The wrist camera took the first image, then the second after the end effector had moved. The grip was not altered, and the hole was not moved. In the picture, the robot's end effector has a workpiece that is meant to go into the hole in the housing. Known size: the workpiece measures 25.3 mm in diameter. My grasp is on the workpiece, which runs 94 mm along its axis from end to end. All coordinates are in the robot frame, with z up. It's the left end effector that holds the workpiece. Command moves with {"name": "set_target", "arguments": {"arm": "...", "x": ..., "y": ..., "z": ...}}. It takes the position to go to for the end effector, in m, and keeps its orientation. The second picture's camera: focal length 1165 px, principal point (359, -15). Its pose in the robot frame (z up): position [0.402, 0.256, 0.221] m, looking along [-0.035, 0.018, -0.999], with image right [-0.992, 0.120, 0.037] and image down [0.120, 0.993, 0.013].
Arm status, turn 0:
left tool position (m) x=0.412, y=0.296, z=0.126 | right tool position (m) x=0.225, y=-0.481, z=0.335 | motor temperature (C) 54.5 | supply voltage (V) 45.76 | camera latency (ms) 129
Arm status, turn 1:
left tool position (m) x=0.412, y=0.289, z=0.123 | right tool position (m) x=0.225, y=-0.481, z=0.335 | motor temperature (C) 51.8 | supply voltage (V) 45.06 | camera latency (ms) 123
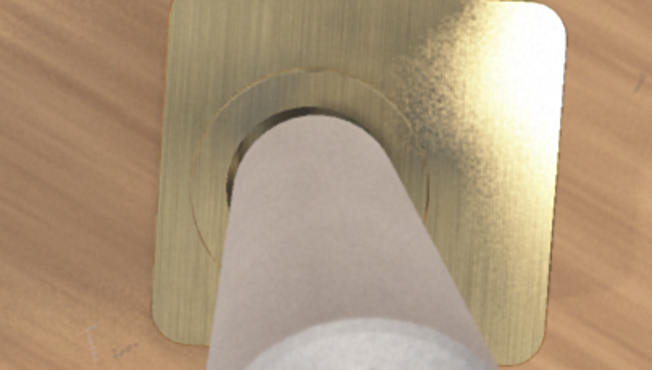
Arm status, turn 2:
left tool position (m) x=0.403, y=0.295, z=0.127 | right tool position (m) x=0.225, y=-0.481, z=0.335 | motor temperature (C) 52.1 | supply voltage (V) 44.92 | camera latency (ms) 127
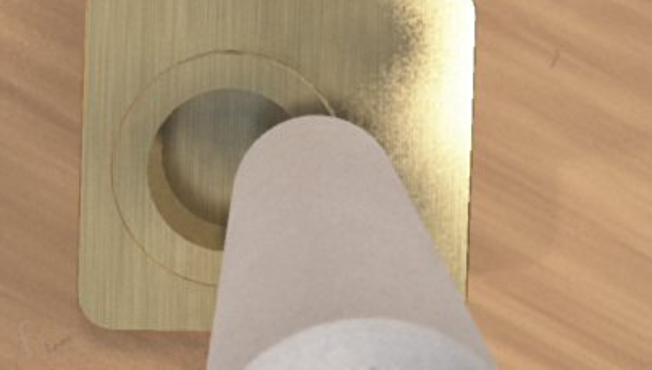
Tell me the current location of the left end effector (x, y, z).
x=0.403, y=0.295, z=0.127

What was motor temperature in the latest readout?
52.1 C

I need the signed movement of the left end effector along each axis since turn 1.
x=-0.009, y=0.006, z=0.004
